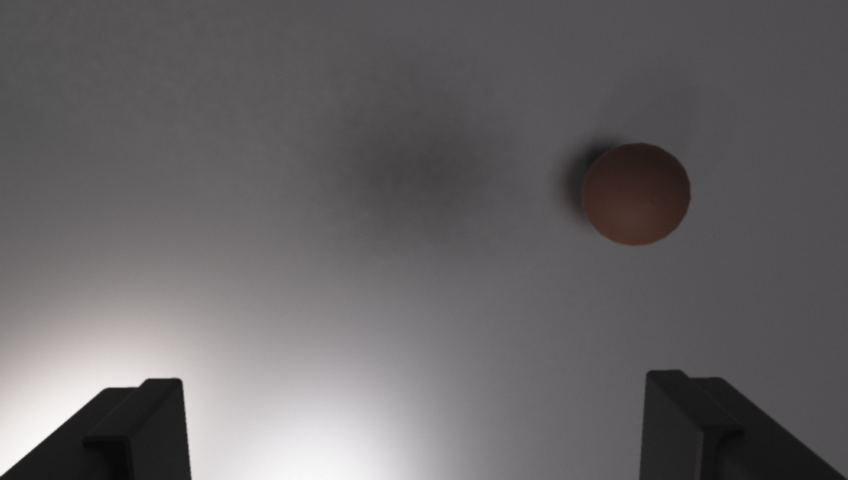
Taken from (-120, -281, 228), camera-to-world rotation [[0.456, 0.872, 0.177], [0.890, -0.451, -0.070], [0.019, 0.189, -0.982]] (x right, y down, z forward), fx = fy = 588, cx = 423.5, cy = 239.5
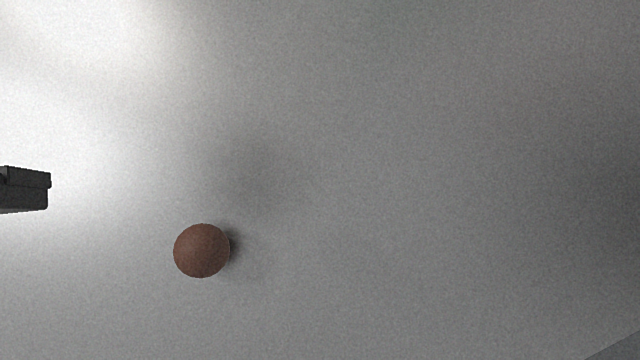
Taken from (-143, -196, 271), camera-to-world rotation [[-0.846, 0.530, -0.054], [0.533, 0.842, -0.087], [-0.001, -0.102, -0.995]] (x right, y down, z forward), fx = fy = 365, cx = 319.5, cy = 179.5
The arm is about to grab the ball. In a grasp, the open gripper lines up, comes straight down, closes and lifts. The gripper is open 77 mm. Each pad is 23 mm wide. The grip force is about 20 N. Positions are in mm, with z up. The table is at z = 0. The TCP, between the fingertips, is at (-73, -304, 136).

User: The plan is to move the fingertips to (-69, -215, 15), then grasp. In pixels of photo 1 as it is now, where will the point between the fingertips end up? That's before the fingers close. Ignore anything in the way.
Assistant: (637, 170)

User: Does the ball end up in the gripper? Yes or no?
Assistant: Yes

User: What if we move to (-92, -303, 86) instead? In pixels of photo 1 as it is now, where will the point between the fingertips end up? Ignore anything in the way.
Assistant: (383, 274)

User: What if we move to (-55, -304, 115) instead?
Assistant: (455, 462)

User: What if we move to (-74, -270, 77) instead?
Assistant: (528, 266)

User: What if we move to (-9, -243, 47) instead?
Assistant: (667, 377)

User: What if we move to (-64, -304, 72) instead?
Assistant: (430, 349)
